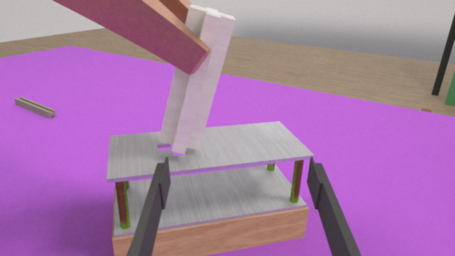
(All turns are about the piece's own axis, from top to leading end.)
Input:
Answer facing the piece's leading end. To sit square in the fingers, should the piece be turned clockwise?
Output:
no
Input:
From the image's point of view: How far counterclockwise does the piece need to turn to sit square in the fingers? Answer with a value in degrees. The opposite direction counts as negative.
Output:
-17
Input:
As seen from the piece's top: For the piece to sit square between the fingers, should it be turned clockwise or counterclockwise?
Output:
clockwise
